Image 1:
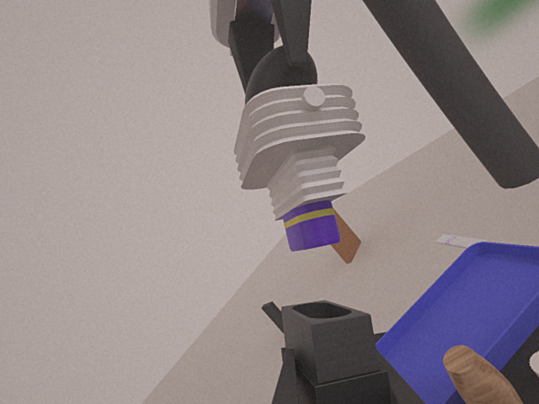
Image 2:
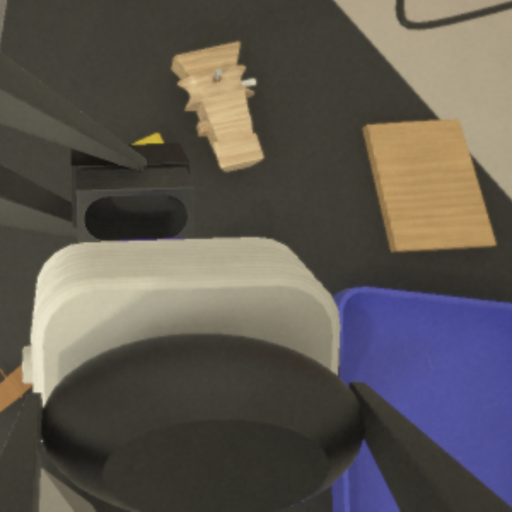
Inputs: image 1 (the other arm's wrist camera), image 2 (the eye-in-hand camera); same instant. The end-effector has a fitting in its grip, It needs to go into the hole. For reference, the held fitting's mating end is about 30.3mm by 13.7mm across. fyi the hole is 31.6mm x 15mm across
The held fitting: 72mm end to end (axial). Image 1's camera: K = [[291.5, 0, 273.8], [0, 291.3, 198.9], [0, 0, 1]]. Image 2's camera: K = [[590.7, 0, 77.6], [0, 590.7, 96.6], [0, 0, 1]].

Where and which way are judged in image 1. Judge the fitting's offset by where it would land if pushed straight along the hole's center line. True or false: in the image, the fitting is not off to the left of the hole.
True

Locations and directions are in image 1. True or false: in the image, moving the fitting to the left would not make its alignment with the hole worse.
True

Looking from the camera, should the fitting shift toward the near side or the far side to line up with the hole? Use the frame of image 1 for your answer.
Near side

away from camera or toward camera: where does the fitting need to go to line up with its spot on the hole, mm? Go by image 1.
toward camera, 2.2 mm

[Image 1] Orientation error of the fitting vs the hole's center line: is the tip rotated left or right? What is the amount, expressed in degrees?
Right, 6 degrees

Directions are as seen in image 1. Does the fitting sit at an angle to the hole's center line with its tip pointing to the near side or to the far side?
Far side

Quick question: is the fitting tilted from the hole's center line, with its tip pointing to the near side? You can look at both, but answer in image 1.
No

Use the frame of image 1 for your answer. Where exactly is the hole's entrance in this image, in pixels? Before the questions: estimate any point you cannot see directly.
(319, 309)

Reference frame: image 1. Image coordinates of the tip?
(314, 247)

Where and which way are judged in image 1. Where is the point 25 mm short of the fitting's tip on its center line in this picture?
(298, 183)

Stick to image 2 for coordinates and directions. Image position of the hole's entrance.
(135, 218)

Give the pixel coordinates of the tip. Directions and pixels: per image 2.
(151, 261)

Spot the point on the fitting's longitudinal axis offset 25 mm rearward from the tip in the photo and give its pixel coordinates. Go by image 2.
(166, 309)

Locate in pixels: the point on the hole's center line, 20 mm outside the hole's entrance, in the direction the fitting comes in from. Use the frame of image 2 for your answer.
(144, 252)

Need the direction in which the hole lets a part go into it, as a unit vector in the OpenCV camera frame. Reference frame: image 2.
[-0.02, -0.27, 0.96]

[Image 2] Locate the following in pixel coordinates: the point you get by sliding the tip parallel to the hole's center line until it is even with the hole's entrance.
(141, 223)

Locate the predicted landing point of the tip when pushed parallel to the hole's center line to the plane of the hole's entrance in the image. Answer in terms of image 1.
(322, 307)

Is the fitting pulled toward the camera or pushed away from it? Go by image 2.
pushed

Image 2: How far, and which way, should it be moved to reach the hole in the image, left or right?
1.3 mm left
